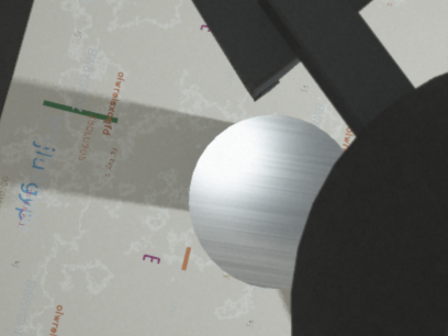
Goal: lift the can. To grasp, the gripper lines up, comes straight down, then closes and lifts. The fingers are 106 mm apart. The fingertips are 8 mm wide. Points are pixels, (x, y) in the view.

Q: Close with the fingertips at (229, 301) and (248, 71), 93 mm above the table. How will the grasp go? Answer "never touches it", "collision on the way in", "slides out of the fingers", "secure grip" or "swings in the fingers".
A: secure grip
